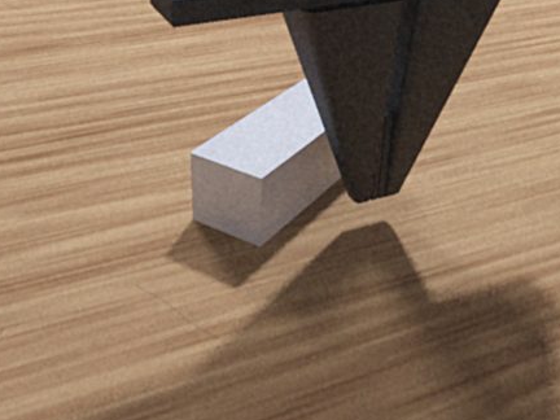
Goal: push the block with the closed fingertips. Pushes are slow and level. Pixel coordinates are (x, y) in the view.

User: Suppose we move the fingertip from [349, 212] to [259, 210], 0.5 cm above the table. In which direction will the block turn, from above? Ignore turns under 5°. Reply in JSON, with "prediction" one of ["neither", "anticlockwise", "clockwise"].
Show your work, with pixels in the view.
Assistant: In the view, it goes mostly left.
The center of mass is at [286, 154]. Projected to the push's height, it's at [285, 171].
The push's line passes below the center of mass.
Pushing left, below the center of mass, turns it clockwise.
Answer: {"prediction": "clockwise"}
